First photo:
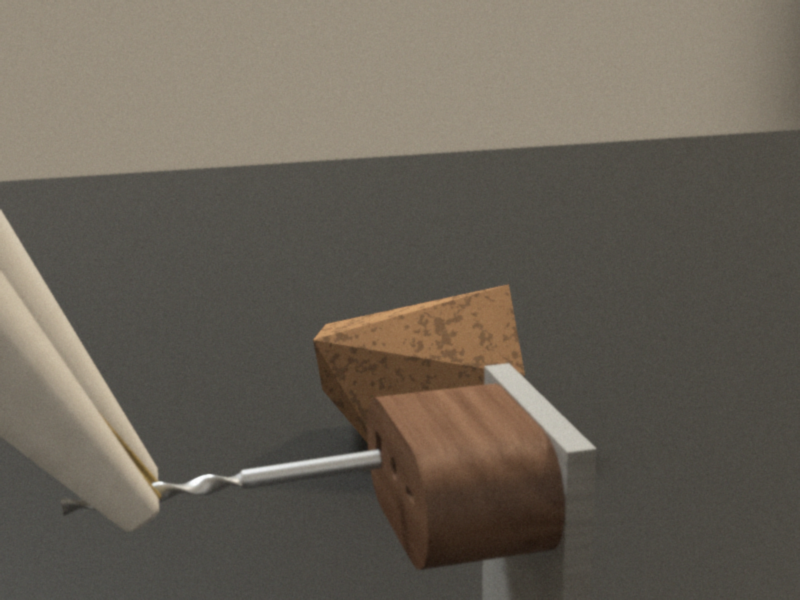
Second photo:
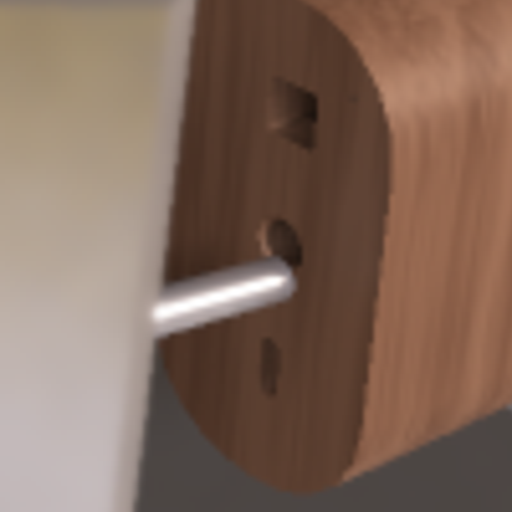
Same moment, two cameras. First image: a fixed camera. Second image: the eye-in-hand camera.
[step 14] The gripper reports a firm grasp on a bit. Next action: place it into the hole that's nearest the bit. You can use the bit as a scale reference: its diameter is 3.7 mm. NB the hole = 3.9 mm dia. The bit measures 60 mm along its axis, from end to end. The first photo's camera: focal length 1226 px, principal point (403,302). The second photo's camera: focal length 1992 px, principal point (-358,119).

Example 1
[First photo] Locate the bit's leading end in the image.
(381,458)
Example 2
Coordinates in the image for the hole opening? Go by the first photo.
(393,468)
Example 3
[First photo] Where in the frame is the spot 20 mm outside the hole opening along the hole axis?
(292,481)
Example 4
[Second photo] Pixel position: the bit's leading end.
(280,277)
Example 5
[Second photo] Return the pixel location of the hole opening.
(280,244)
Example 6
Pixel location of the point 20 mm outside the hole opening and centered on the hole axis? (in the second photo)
(85,321)
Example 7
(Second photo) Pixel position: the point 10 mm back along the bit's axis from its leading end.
(179,305)
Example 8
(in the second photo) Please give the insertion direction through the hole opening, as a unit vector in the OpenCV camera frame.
[0.87, -0.27, 0.40]
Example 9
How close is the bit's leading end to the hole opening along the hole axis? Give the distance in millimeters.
3 mm
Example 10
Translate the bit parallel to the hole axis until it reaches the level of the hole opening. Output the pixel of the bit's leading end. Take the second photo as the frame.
(305,267)
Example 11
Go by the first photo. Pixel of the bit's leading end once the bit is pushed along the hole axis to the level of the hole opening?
(394,457)
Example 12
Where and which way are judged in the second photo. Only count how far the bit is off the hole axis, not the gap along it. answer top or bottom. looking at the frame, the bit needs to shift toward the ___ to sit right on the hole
top
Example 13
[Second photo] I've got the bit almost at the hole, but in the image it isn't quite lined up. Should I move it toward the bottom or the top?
top
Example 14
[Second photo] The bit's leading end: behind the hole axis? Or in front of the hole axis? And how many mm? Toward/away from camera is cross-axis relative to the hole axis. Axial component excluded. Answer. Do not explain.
in front, 2 mm
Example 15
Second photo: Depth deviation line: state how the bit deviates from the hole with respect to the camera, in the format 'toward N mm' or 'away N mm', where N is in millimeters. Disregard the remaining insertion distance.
toward 2 mm
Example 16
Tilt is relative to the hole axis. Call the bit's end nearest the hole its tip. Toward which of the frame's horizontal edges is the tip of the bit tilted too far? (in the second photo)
Toward the bottom edge
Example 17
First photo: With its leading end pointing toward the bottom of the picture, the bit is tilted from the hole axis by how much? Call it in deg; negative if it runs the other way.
-1
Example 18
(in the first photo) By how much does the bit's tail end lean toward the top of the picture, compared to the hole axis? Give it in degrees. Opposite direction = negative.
-1
